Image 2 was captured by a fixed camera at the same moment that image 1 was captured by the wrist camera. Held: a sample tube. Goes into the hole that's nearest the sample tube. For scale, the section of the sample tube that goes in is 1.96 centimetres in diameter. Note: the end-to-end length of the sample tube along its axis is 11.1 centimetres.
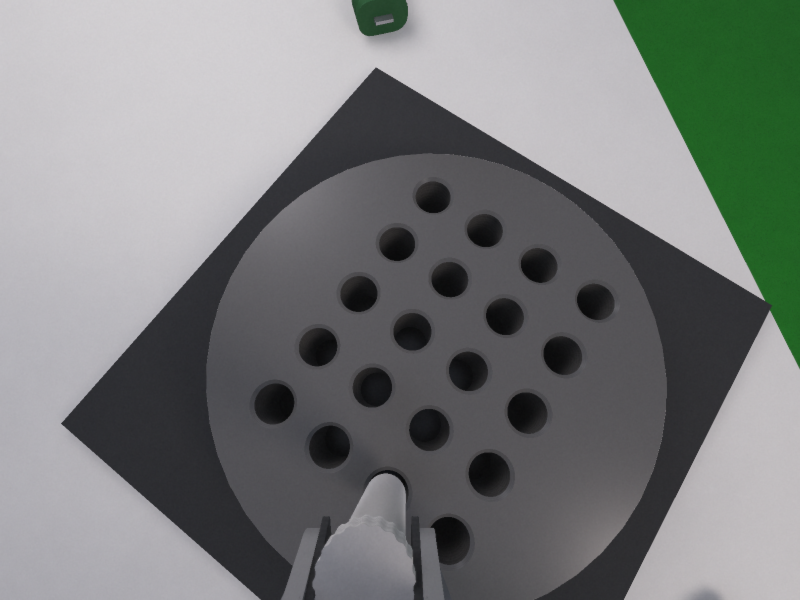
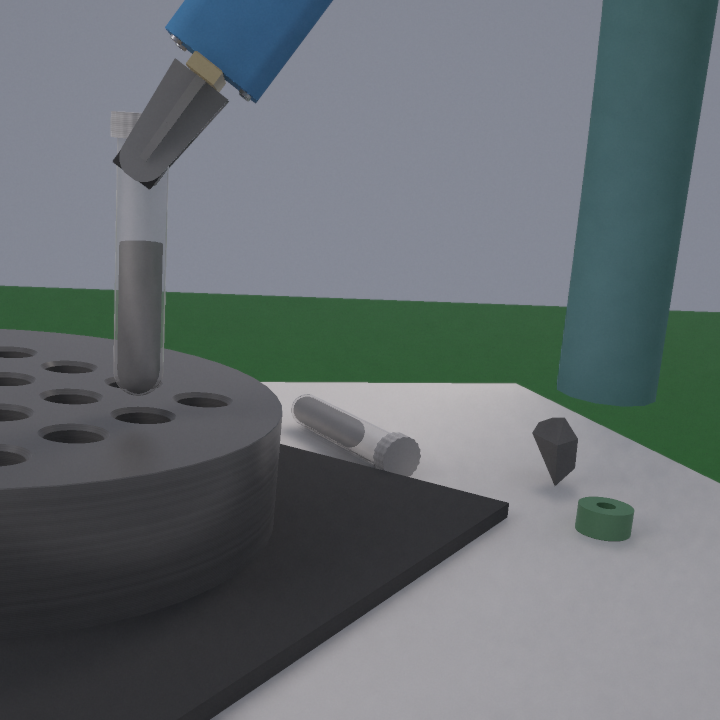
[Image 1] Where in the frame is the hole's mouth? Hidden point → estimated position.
(387, 493)

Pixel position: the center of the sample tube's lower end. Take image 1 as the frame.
(386, 491)

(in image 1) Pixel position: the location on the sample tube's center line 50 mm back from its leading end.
(380, 516)

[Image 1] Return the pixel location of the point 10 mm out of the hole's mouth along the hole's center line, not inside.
(386, 498)

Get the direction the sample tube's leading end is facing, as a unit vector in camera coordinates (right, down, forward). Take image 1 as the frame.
[0.02, 0.27, 0.96]

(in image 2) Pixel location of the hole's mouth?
(143, 415)

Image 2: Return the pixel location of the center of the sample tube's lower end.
(138, 394)

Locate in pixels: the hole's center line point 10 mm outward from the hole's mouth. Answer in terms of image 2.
(144, 391)

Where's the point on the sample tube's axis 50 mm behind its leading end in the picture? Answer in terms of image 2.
(140, 271)

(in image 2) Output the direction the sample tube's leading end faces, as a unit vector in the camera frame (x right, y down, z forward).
[-0.06, 0.97, 0.21]

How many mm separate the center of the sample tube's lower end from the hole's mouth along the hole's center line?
8.4 mm

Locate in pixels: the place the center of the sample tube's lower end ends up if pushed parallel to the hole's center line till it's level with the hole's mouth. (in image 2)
(136, 414)

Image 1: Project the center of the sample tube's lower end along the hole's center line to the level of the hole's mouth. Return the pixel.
(386, 488)

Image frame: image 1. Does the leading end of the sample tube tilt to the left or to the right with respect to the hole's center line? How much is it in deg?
right, 1°

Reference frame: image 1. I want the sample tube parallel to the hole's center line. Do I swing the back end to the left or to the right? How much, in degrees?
right, 1°

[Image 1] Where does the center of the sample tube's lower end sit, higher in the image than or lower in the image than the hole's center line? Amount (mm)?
higher, 2.6 mm

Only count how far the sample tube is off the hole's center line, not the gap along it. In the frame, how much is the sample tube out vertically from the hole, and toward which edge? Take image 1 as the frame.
2.6 mm, toward the top edge

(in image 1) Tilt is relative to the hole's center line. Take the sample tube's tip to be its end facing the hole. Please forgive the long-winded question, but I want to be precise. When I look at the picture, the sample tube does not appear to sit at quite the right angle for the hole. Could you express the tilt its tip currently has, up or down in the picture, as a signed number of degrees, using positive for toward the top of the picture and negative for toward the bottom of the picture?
-2°

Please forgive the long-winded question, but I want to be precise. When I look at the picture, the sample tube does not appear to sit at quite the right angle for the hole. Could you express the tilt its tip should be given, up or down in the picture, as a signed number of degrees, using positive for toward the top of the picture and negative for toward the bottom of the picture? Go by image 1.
+2°

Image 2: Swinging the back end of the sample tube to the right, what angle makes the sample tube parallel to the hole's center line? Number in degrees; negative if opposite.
2

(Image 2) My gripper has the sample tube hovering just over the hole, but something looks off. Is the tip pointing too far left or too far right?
Too far right.
